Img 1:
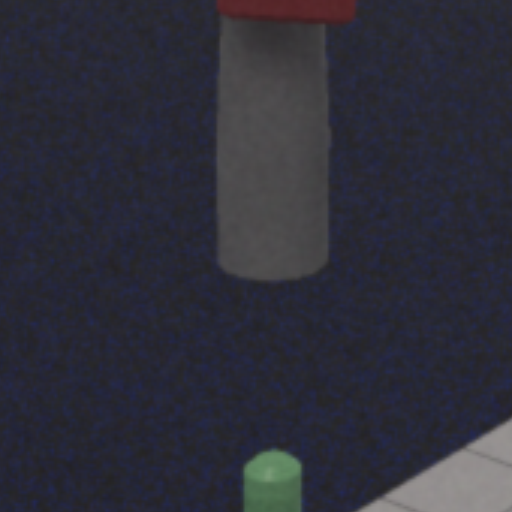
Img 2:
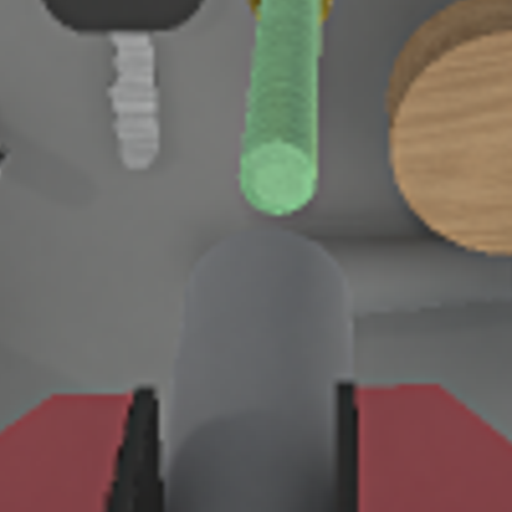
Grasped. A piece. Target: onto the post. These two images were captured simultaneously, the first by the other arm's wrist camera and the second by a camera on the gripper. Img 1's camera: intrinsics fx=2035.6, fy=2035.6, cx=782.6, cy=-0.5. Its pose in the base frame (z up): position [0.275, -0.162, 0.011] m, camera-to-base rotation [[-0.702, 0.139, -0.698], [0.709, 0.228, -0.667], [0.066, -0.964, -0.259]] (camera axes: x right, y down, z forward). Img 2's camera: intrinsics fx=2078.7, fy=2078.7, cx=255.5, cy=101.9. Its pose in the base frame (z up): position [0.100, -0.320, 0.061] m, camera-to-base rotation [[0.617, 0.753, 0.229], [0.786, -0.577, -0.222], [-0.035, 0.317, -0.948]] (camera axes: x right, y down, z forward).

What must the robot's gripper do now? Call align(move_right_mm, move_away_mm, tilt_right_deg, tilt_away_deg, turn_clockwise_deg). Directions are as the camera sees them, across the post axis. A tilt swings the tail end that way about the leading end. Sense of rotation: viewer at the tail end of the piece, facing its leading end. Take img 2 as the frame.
align(0.1, 0.0, 0, 0, 0)
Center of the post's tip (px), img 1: (273, 458)
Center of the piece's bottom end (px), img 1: (273, 261)
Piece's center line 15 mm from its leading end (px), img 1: (273, 144)
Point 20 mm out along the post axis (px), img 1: (273, 311)
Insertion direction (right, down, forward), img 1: [-0.07, 0.96, 0.26]
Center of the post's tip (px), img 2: (277, 183)
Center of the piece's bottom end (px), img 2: (268, 303)
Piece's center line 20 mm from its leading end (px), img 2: (259, 423)
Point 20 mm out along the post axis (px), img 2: (271, 270)
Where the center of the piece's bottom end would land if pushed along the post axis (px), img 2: (276, 183)
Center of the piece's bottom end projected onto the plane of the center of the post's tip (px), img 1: (273, 458)
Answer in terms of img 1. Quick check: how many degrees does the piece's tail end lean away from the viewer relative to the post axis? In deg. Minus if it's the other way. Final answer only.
0
